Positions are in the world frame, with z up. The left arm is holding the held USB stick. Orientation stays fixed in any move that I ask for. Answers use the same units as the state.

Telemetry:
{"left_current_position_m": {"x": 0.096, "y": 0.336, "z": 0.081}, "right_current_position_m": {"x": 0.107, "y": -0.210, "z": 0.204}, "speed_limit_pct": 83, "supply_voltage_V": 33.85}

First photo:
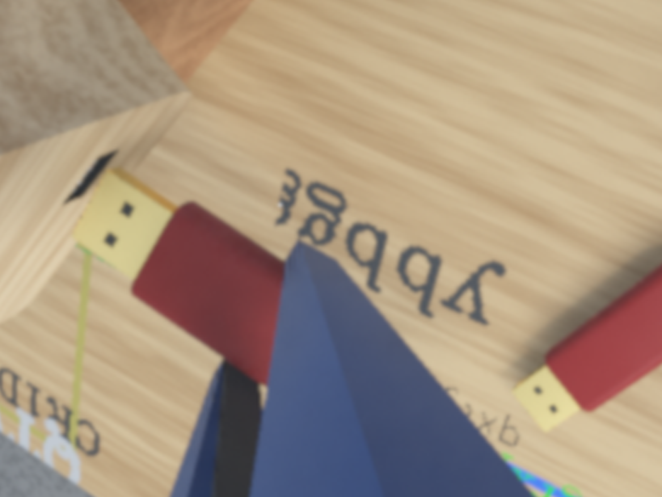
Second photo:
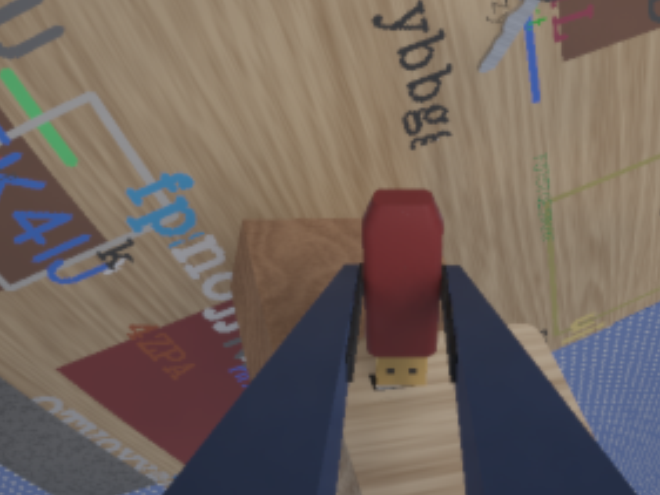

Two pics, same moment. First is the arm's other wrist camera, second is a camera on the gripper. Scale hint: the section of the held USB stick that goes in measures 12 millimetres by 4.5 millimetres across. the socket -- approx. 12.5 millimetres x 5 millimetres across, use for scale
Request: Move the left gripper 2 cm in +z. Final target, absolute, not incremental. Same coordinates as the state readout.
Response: {"x": 0.096, "y": 0.336, "z": 0.101}
